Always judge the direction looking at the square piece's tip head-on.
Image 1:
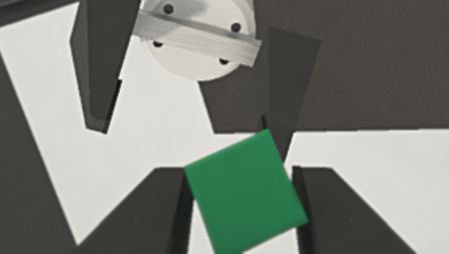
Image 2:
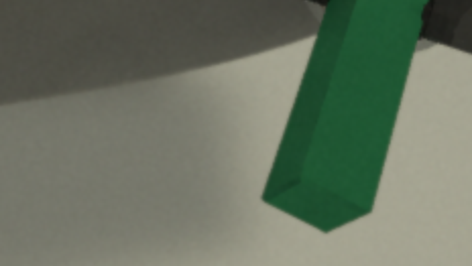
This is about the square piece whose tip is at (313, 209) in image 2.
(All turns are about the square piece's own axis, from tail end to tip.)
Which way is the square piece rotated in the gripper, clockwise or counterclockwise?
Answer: clockwise
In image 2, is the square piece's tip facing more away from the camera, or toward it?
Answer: toward
